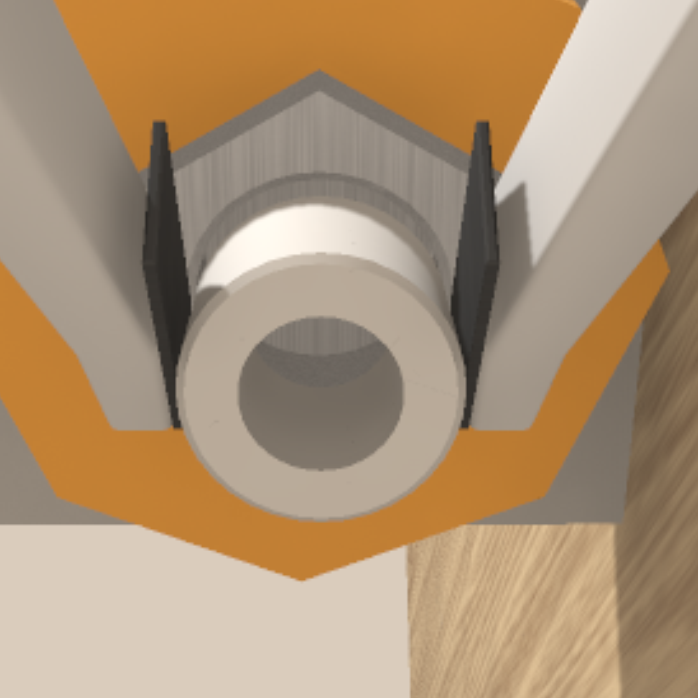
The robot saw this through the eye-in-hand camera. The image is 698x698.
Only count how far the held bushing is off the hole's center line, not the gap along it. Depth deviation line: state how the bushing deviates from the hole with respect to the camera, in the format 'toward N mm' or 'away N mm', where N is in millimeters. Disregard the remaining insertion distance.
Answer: toward 1.8 mm

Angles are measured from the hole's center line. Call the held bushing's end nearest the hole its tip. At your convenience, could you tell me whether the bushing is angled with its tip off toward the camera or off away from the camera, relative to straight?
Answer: Away

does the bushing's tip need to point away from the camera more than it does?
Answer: no

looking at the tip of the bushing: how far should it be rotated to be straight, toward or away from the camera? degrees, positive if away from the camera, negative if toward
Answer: -5°
